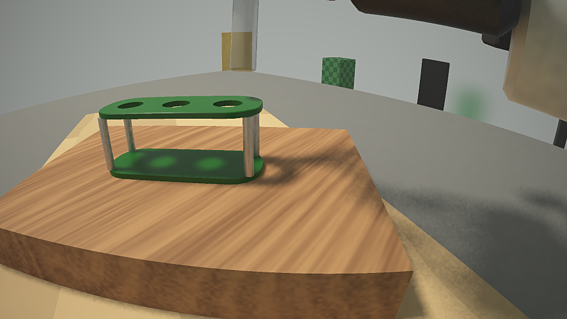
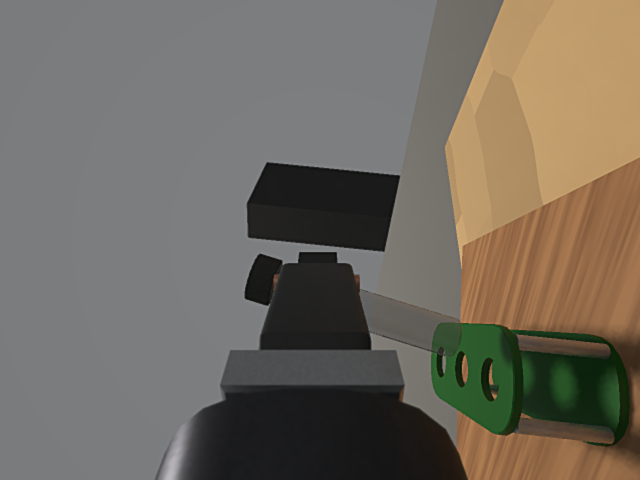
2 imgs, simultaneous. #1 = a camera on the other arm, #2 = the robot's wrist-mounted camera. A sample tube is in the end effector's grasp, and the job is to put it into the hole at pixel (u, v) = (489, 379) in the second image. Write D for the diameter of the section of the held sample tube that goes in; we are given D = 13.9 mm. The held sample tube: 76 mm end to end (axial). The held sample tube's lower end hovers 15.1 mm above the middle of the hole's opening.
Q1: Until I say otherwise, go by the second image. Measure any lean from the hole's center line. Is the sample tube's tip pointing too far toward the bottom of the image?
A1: Yes

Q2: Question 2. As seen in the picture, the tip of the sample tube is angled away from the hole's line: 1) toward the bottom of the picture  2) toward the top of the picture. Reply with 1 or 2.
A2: 1

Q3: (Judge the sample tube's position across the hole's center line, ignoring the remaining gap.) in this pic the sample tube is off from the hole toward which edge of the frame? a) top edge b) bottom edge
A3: a

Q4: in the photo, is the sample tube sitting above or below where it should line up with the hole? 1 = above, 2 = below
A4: 1

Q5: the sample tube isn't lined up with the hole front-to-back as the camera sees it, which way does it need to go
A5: back, away from the camera

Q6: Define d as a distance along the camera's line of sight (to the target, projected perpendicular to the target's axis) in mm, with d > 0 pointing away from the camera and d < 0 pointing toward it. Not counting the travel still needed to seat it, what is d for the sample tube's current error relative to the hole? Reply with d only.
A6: -6.7
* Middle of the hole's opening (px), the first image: [227, 103]
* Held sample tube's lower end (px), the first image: [243, 70]
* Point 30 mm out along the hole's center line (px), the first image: [226, 44]
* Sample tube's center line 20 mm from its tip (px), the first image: [244, 34]
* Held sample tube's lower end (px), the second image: [454, 338]
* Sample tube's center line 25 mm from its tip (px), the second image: [387, 317]
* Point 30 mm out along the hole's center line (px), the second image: [407, 370]
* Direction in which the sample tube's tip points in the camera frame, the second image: [0.96, 0.29, -0.05]
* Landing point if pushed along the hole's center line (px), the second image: [497, 342]
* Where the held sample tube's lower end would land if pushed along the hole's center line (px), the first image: [243, 98]
